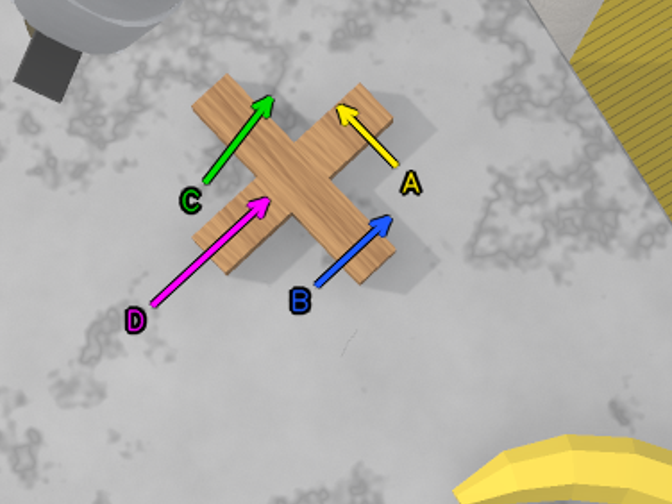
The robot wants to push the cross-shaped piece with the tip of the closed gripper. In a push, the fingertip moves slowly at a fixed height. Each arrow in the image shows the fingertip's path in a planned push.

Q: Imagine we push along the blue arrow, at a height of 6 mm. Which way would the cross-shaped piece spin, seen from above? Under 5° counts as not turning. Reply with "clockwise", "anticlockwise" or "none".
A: anticlockwise
